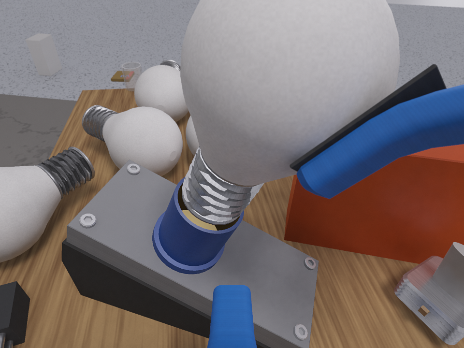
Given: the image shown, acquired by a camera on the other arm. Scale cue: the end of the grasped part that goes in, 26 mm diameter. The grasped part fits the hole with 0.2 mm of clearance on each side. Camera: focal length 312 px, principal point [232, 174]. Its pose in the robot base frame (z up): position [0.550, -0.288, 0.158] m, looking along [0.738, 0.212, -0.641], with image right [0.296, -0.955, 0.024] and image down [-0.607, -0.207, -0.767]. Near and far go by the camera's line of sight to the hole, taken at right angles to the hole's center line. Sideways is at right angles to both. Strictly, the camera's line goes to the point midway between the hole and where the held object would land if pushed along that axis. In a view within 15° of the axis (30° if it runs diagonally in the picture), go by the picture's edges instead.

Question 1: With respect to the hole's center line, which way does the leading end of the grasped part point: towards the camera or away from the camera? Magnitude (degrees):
Away, 2°
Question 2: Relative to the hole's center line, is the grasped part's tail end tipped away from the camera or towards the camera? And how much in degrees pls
Towards, 2°
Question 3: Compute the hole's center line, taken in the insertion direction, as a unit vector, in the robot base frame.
[0.00, 0.37, -0.93]
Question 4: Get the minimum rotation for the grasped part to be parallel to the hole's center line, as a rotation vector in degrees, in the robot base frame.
[0, 2, 1]
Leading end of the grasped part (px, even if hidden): [212, 197]
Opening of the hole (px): [210, 201]
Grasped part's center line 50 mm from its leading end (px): [270, 96]
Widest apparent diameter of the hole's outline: 67 px
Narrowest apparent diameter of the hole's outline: 51 px
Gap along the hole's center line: 2.3 mm
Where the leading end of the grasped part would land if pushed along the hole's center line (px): [210, 201]
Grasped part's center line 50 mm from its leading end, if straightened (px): [271, 93]
